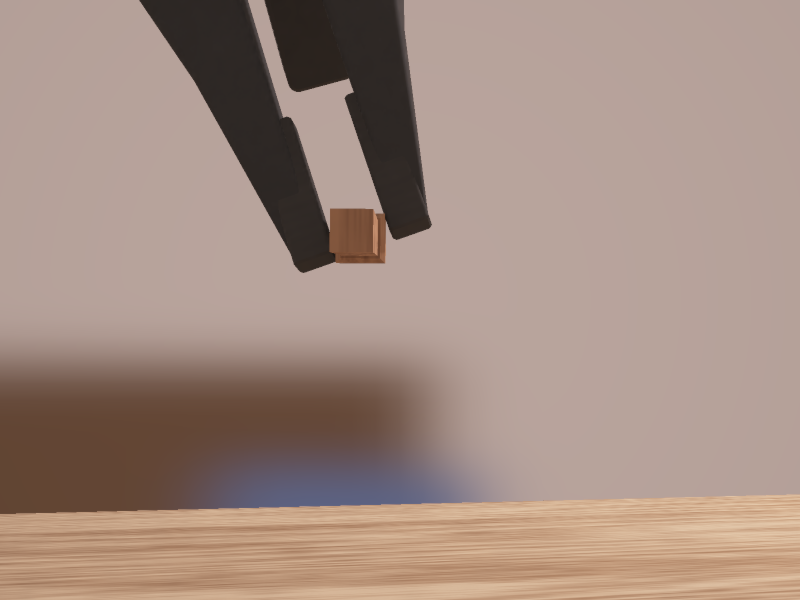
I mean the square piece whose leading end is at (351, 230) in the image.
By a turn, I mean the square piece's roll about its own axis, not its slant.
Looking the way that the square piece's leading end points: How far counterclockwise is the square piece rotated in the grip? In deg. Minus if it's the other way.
19.8

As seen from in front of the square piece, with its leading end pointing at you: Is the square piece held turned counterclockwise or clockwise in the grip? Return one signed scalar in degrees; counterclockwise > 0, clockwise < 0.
-19.8
